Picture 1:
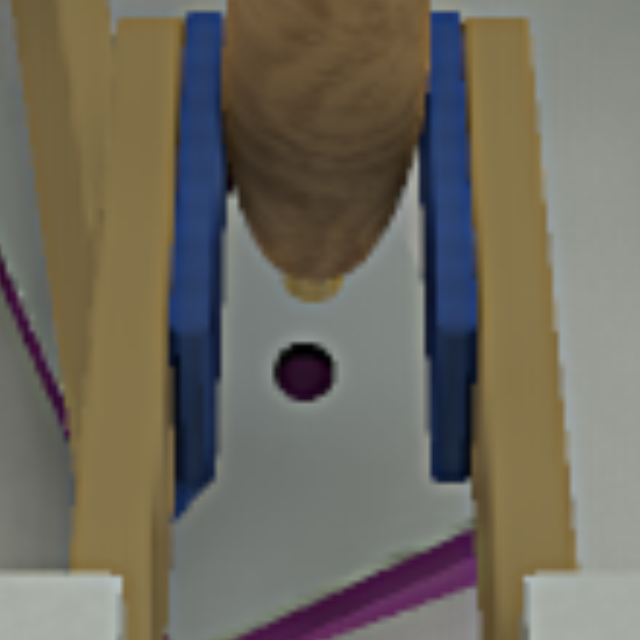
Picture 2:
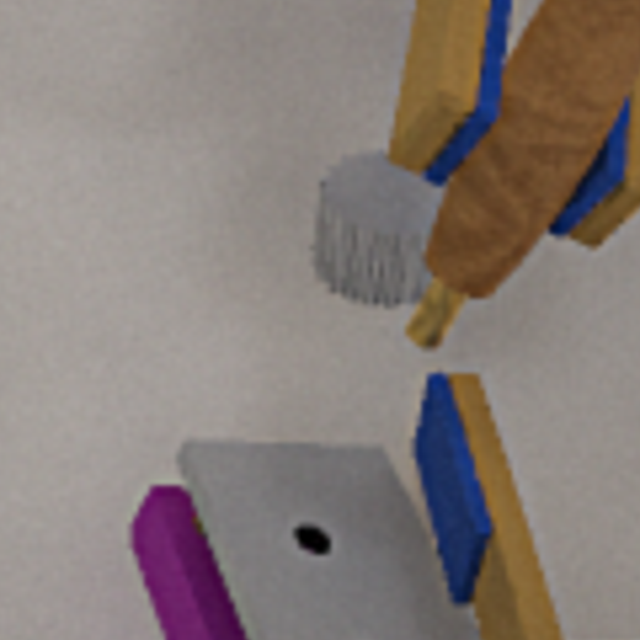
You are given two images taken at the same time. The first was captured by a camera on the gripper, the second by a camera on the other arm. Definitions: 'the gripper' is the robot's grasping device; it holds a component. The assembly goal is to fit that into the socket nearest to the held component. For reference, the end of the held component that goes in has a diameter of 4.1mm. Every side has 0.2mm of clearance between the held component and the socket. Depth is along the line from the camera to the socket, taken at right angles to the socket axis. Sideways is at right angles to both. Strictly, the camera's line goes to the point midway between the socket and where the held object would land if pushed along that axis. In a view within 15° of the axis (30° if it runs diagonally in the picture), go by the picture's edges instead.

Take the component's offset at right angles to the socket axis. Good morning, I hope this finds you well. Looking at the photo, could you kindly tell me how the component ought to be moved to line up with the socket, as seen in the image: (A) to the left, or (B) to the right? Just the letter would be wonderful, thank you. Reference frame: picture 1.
A
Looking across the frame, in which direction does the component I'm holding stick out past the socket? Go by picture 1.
To the right.
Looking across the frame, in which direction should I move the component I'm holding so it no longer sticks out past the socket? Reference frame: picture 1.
To the left.
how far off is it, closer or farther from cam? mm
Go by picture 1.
closer, 3.1 mm
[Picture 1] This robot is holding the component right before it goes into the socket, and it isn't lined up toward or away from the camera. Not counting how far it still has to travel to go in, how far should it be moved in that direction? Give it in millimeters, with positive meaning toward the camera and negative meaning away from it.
-3.1 mm
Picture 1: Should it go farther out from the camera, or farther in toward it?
Farther out from the camera, 3.1 mm.
